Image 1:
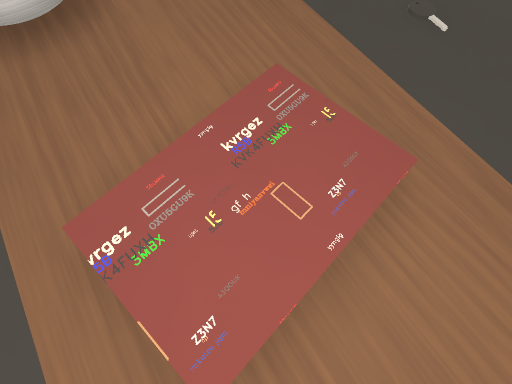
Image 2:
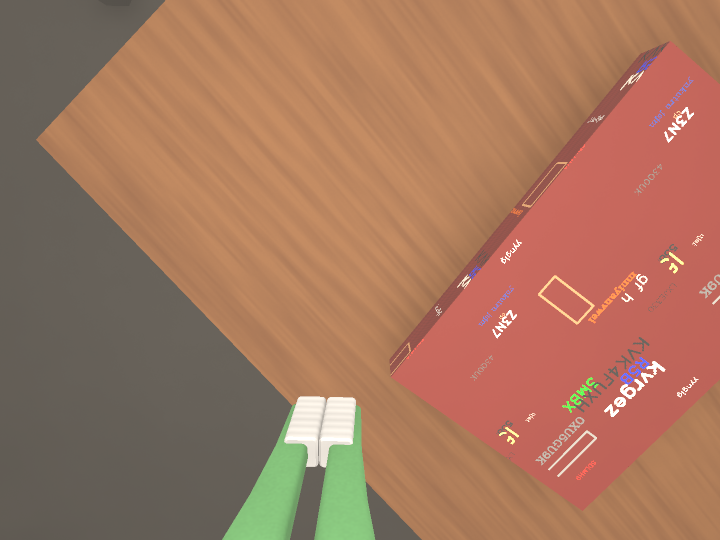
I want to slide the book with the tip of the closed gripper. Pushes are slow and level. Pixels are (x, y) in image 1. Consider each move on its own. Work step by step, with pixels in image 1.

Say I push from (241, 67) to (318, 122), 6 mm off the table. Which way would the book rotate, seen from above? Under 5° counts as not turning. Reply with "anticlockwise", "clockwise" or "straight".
Center of mass: (251, 198)
Looking along the push, its line passes 88 mm left of the center of mass.
Pushing on the left turns it clockwise.
Answer: clockwise

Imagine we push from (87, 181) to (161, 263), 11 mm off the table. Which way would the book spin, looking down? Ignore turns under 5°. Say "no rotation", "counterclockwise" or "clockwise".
Center of mass: (251, 198)
Looking along the push, its line passes 72 mm right of the center of mass.
Pushing on the right turns it counterclockwise.
Answer: counterclockwise

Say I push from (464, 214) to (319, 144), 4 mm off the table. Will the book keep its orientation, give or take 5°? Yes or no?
Center of mass: (251, 198)
Looking along the push, its line passes 70 mm right of the center of mass.
Pushing on the right turns it counterclockwise.
Answer: No

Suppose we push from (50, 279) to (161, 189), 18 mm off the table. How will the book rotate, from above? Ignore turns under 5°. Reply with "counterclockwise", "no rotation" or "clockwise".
Center of mass: (251, 198)
Looking along the push, its line passes 47 mm left of the center of mass.
Pushing on the left turns it clockwise.
Answer: clockwise

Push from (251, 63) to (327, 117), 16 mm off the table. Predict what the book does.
Center of mass: (251, 198)
Looking along the push, its line passes 90 mm left of the center of mass.
Pushing on the left turns it clockwise.
Answer: It slides, and turns clockwise by about 25° (seen from above).

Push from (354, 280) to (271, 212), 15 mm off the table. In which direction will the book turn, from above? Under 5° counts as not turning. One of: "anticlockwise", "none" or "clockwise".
Center of mass: (251, 198)
The line of the push goes through the center of mass.
That leaves almost no lever to turn it.
Answer: none

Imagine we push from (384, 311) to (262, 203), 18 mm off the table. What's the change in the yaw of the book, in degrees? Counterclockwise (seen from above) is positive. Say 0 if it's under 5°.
Center of mass: (251, 198)
The line of the push goes through the center of mass.
That leaves almost no lever to turn it.
Answer: 0

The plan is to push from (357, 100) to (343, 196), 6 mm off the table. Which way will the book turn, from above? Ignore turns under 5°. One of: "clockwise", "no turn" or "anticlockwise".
Center of mass: (251, 198)
Looking along the push, its line passes 64 mm left of the center of mass.
Pushing on the left turns it clockwise.
Answer: clockwise
